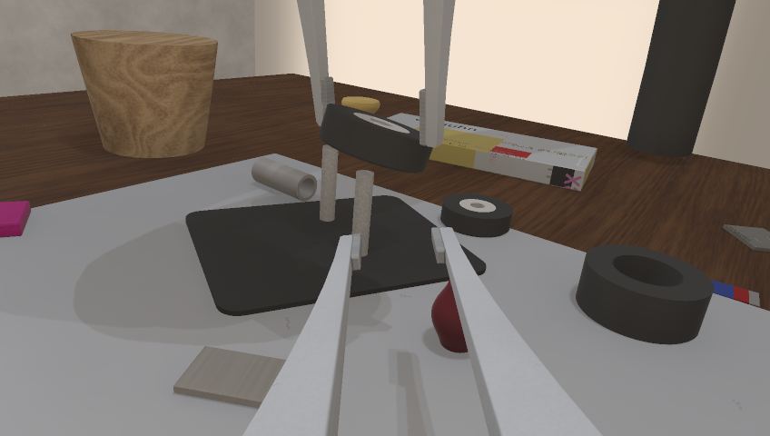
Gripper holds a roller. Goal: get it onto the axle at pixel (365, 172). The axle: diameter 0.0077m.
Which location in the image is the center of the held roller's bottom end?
x=371, y=153
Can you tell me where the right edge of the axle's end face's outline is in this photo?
x=374, y=173
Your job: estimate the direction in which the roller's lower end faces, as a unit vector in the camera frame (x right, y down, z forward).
[-0.32, 0.91, 0.27]
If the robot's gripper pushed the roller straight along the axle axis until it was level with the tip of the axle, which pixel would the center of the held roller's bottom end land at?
x=367, y=210
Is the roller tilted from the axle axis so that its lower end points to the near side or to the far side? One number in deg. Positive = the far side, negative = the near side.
-5
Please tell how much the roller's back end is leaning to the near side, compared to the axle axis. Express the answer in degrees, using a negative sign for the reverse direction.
-5
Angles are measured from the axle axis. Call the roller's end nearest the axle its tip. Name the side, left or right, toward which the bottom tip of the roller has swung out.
left
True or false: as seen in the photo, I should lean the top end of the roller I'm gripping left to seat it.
True
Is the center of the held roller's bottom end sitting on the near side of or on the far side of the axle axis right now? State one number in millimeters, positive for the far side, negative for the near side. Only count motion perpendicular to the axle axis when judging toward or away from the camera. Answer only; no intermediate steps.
-44
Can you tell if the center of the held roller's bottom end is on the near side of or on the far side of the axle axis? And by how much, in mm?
44 mm to the near side
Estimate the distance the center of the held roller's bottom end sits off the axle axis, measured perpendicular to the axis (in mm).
44
